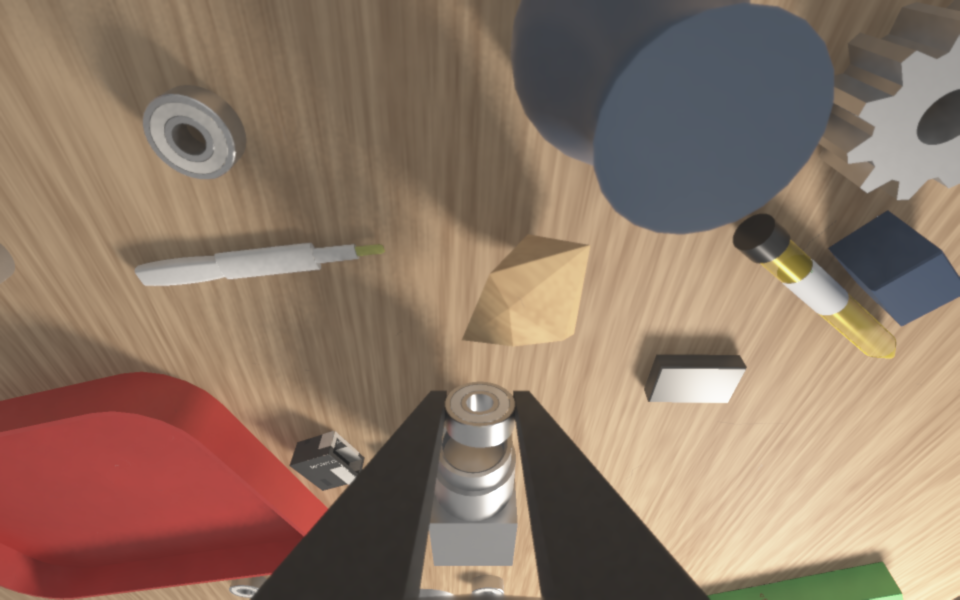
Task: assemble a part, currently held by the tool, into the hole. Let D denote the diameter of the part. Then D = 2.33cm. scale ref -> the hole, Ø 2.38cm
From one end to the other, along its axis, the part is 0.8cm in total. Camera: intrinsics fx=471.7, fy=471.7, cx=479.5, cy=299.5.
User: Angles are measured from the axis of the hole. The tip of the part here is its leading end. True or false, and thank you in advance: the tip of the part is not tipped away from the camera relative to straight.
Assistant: True
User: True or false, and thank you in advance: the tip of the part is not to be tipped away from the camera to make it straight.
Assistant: False
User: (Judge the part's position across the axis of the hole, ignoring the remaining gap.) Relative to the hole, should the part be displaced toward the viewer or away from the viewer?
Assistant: Away from the viewer
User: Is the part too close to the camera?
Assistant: Yes.
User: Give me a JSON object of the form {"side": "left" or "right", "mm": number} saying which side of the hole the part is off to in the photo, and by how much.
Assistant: {"side": "right", "mm": 2.3}
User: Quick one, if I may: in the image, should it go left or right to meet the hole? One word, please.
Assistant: left
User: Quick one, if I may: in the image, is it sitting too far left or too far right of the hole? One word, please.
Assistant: right
